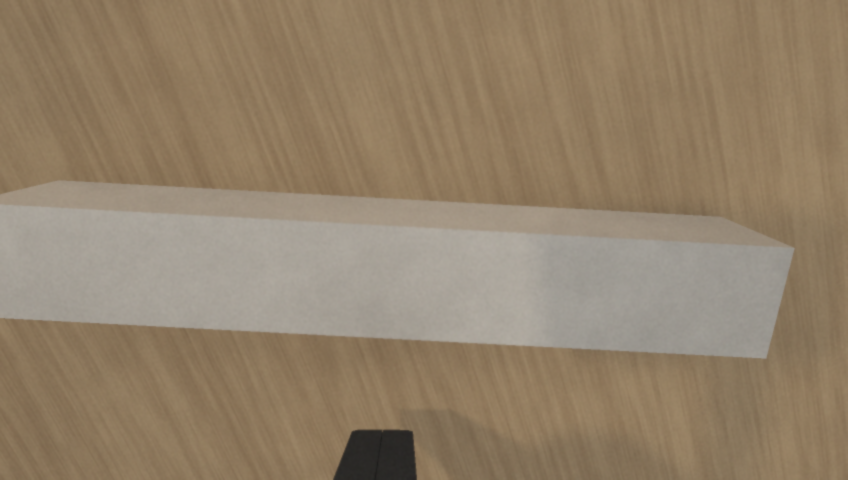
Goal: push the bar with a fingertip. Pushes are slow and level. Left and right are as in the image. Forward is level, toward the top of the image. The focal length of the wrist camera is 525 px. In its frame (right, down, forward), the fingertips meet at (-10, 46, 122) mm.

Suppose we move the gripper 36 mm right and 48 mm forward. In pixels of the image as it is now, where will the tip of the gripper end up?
(552, 237)

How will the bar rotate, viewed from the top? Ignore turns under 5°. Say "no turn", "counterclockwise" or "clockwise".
counterclockwise

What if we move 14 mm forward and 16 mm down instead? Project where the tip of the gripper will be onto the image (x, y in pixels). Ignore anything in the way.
(387, 349)
